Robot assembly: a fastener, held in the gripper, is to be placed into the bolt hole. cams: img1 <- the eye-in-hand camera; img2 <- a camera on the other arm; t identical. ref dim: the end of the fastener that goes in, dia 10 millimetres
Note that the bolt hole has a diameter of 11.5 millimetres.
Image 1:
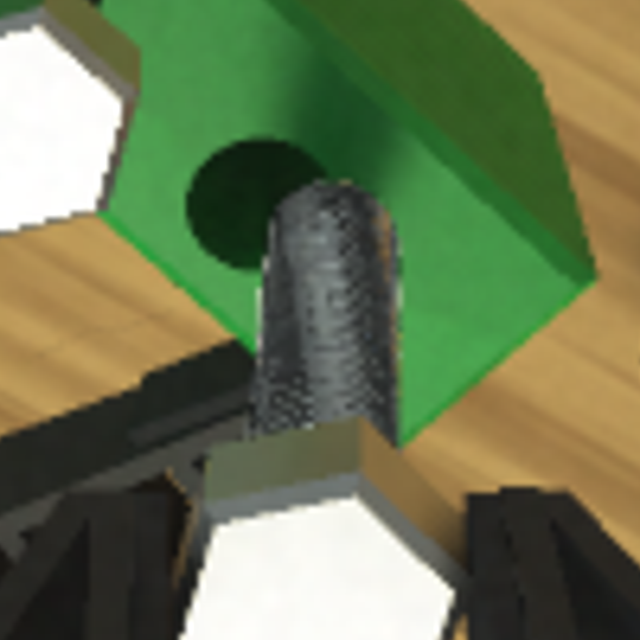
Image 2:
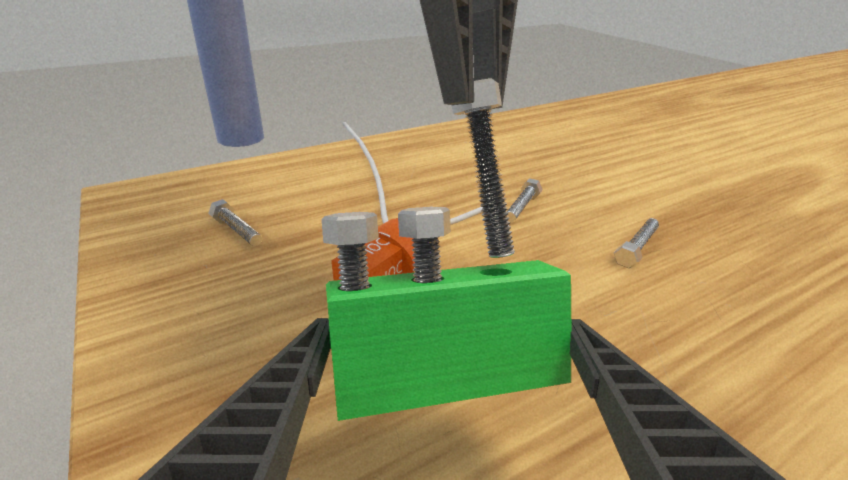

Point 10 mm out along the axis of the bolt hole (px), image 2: [495, 244]
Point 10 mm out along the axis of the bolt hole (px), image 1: [265, 266]
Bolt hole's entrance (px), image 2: [495, 272]
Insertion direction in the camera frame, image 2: [0.05, 0.99, 0.15]
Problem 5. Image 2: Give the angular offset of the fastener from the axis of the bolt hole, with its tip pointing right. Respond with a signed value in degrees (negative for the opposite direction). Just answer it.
8
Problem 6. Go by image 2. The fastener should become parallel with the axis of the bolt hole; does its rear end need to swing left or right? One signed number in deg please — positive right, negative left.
8
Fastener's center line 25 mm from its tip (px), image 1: [326, 370]
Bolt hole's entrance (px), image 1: [260, 205]
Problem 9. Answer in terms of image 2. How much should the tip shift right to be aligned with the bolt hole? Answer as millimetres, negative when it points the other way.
-2
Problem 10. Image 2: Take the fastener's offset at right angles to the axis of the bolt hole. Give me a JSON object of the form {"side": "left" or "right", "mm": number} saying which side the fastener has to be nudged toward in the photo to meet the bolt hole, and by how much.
{"side": "left", "mm": 2}
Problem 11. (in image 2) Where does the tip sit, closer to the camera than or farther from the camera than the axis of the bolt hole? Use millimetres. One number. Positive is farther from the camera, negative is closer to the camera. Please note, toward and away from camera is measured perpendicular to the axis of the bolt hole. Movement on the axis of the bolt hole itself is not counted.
5
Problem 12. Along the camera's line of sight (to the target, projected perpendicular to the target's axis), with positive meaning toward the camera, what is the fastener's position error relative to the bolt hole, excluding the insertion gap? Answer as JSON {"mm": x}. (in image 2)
{"mm": -5}
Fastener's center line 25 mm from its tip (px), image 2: [490, 186]
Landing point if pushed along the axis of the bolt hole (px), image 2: [502, 268]
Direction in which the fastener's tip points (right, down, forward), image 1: [0.09, -0.26, 0.96]
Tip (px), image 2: [501, 254]
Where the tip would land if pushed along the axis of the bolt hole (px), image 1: [328, 207]
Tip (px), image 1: [332, 239]
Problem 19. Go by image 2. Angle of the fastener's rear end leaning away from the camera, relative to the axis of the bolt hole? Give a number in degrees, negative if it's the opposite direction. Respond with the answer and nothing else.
-1
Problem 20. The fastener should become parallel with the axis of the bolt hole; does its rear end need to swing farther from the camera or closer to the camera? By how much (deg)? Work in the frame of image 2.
1° farther
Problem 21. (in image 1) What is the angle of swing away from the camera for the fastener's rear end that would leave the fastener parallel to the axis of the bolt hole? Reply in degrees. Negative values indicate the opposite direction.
7
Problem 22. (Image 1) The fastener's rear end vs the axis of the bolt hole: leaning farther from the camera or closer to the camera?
Closer
